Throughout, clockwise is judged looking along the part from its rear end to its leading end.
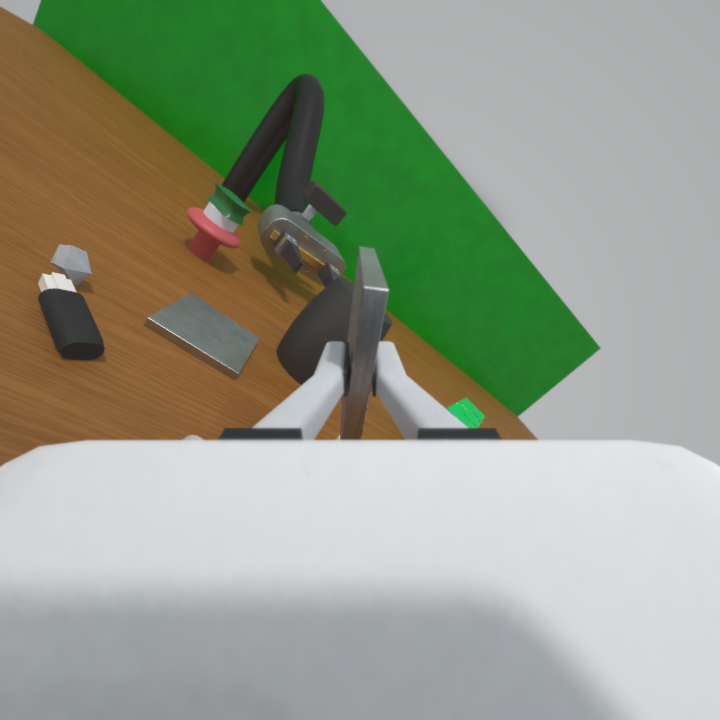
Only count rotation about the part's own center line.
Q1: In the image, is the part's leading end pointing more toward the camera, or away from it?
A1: away
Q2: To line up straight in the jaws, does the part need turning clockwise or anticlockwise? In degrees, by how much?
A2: anticlockwise, 8°
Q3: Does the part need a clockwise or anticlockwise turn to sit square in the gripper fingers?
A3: anticlockwise
